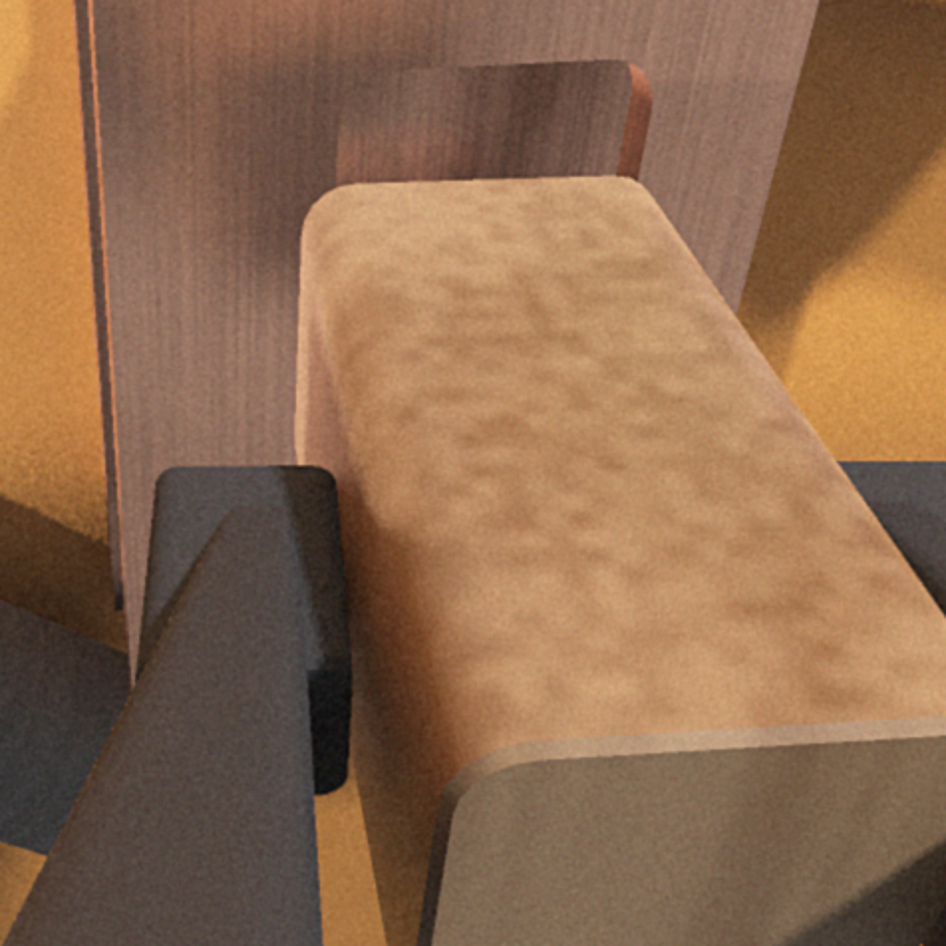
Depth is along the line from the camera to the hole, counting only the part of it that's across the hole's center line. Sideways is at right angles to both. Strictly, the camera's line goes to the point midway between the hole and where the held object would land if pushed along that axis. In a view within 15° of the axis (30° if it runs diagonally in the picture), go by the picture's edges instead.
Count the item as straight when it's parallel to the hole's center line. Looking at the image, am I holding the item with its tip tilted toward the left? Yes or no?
No

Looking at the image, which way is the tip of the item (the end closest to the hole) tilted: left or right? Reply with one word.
right

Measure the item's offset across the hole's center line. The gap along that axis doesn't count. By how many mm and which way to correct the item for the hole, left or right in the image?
6.1 mm right
